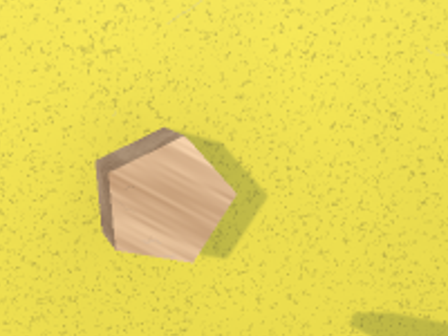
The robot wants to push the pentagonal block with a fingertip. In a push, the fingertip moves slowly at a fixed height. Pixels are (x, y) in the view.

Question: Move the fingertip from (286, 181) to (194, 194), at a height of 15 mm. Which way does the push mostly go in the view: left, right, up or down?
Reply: left

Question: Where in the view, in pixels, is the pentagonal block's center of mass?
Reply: (157, 196)

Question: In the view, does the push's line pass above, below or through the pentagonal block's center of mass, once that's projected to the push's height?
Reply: Through it

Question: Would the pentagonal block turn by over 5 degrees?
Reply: No.
